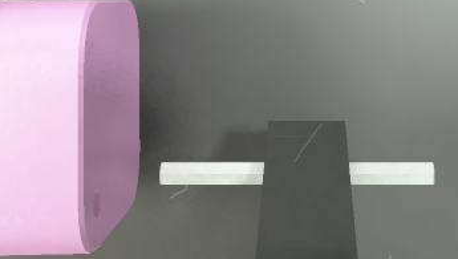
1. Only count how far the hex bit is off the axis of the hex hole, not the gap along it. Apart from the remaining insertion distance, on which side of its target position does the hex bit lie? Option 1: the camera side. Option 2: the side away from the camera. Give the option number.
2
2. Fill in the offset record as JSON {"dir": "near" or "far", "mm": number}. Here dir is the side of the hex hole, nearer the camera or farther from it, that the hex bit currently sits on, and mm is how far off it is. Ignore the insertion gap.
{"dir": "far", "mm": 3.1}
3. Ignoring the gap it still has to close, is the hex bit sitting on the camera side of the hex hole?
No
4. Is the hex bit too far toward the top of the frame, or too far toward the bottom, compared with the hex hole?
Too far toward the top
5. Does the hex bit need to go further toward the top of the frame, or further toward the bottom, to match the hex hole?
Further toward the bottom
